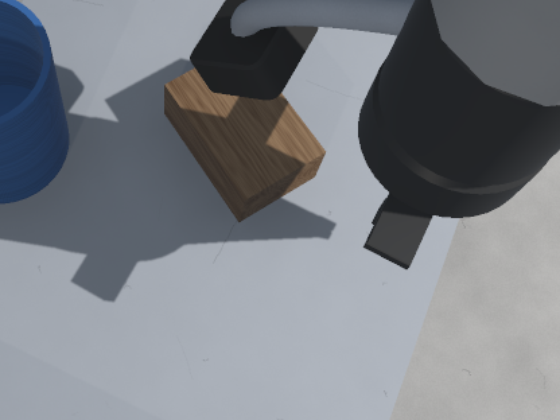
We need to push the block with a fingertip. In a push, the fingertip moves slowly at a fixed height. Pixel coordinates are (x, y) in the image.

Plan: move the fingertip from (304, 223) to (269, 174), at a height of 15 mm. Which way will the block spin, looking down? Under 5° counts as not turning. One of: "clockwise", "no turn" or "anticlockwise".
no turn
